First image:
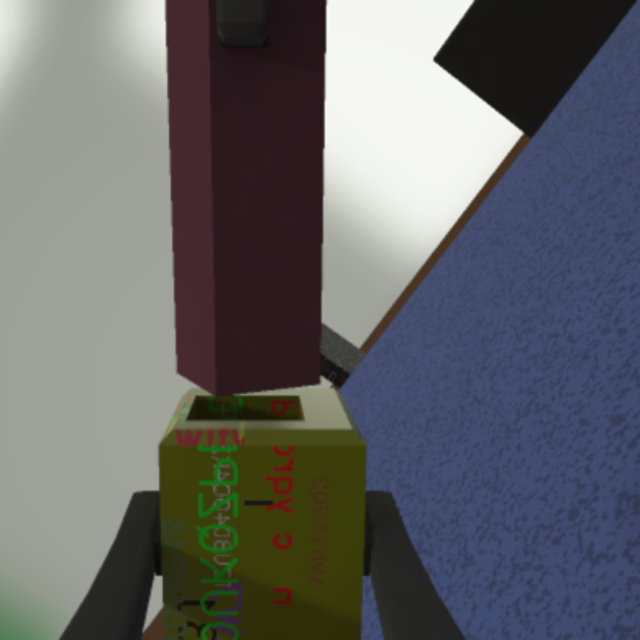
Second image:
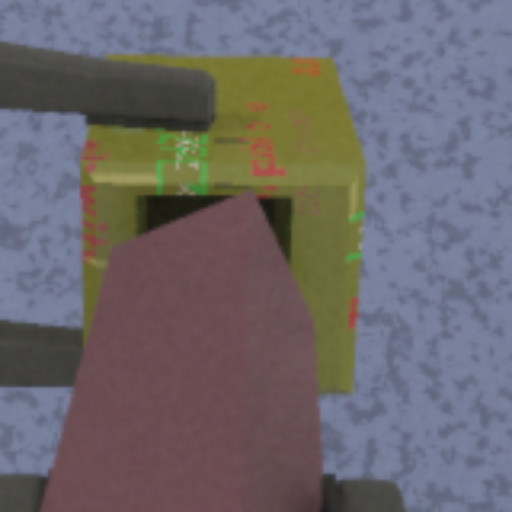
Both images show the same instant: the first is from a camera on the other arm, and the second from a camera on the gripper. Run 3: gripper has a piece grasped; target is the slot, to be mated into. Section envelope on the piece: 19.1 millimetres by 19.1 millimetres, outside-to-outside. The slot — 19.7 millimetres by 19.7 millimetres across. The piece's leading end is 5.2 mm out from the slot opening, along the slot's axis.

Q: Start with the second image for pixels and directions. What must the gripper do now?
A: Tilt the piece's rear end 2.5° right, pivoting on its leading end. Turn it 25.4° clockwise, as seen from its rear end. Then guide it straight in.
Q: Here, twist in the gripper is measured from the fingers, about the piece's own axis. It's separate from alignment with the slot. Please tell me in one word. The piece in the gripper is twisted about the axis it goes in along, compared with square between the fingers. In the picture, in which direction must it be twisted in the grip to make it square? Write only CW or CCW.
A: CW
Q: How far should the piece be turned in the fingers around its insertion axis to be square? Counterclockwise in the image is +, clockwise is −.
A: -25.4°
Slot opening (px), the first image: (246, 407)
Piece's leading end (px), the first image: (246, 378)
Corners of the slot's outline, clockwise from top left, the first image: (195, 395), (299, 395), (305, 421), (185, 421)
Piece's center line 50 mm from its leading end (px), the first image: (243, 72)
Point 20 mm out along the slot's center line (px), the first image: (245, 294)
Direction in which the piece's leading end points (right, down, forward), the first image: [0.00, 0.97, 0.25]
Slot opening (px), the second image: (213, 268)
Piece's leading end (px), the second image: (213, 284)
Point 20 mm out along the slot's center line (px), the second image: (214, 334)
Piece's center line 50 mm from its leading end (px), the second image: (193, 493)
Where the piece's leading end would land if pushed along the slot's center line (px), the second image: (213, 267)
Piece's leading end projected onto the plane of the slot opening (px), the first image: (246, 407)
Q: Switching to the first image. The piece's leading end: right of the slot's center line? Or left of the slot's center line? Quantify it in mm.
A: 0 mm
